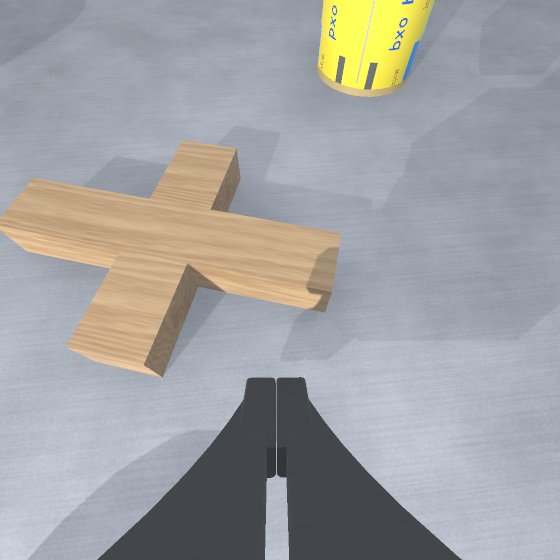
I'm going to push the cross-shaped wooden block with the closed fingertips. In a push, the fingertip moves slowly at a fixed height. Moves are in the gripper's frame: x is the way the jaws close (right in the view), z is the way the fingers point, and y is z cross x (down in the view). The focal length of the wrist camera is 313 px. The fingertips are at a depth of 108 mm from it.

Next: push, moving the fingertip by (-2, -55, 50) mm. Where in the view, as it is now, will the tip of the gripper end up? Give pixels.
(270, 221)

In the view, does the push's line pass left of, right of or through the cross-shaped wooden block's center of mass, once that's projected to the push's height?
Right of it

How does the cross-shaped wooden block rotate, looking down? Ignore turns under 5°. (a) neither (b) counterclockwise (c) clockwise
b

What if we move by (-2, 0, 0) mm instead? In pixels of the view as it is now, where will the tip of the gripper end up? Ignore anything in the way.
(271, 389)

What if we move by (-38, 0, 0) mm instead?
(164, 391)
